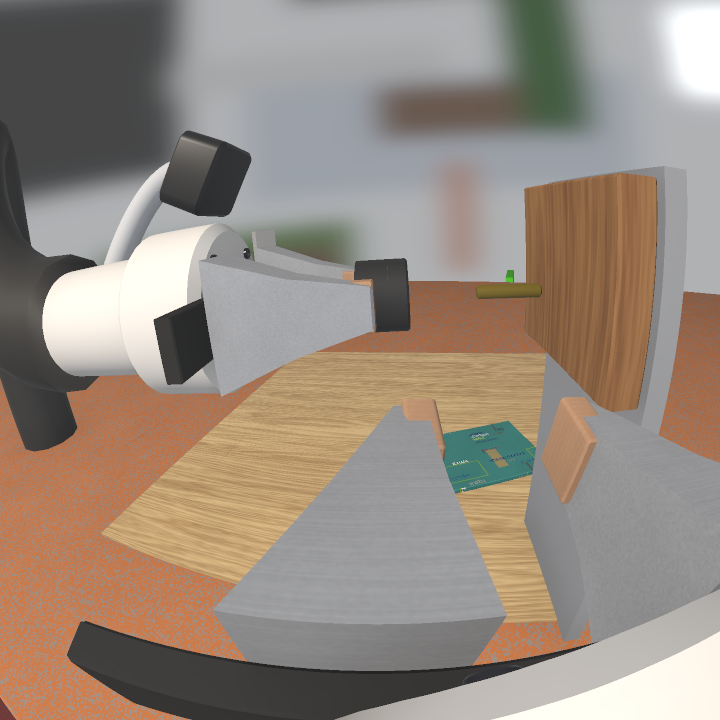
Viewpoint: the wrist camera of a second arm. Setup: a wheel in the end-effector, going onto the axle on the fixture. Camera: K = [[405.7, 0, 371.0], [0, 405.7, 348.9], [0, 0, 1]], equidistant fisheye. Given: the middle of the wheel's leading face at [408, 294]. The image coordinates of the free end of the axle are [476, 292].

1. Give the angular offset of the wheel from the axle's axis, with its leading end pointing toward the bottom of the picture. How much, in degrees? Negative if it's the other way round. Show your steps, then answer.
Leading end at [408, 294]
10 mm back along its center line: [382, 295]
If it were straight, that would be at [382, 295]
The difference has a component of 0.0 px toward the top of the picture
At about 2.6 px/mm, that's 0.0 / 2.6 = 0.0 mm
Its rear end leans asin(0.0 / 10) = 0° that way
=> 0
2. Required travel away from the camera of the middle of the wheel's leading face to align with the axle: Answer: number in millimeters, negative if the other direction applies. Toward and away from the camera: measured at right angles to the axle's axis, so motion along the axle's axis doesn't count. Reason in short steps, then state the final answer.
Leading end at [408, 294], axle at [476, 292]
Gap along the axis ≈ 26.1 mm
Pushed straight on, it lands at [475, 291]
Its miss has a component of 0.5 px further from the camera
Scale that way ≈ 0.47 px/mm
Offset = 0.5 / 0.47 = 1.1 mm
=> -1.1
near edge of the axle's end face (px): [477, 292]
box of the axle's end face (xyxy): [475, 287, 477, 297]
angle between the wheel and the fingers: 0°
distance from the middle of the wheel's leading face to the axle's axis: 1.1 mm
